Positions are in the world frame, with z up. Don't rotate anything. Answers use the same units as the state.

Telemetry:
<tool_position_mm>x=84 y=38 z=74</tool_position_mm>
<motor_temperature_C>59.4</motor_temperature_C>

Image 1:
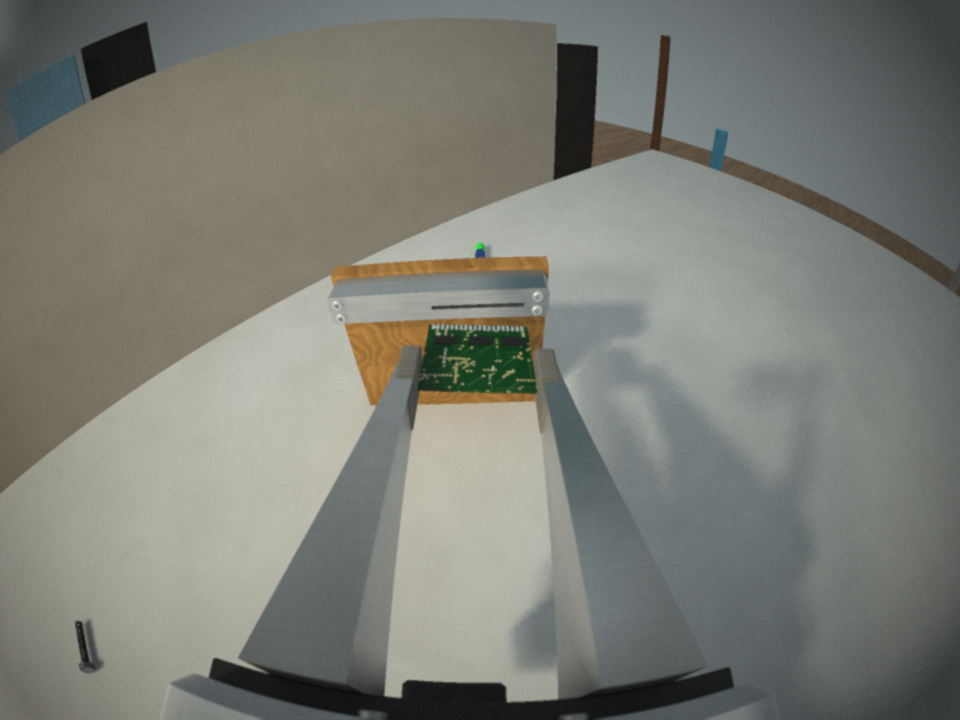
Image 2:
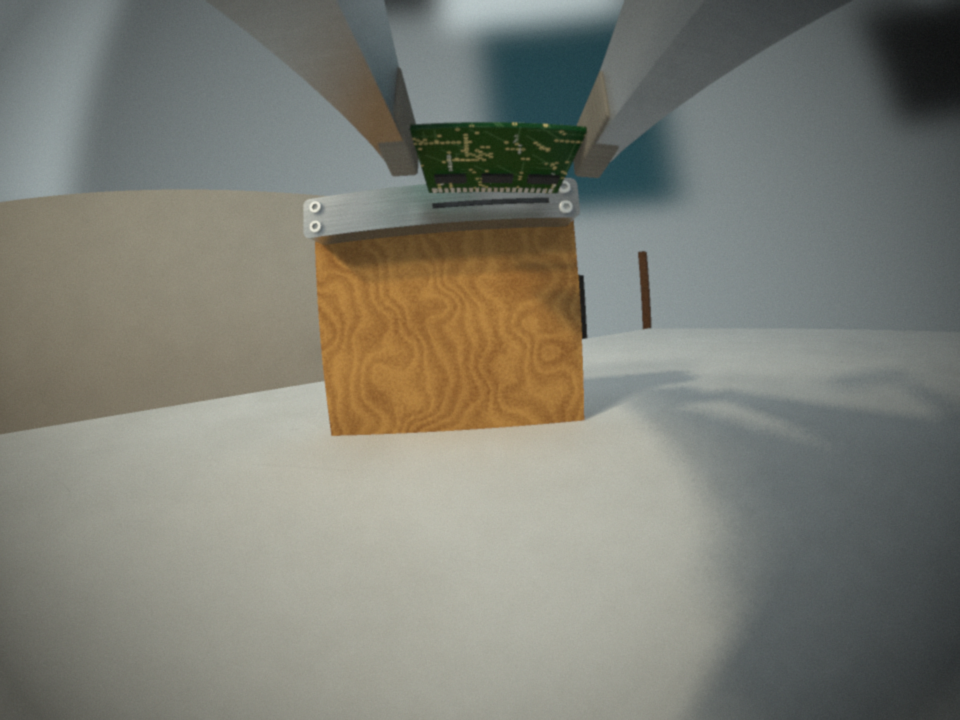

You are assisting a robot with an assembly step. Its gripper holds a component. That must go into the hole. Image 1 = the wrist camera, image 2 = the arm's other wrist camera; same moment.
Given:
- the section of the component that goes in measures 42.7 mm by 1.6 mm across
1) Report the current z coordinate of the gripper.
74

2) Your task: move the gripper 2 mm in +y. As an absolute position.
x=84 y=40 z=74
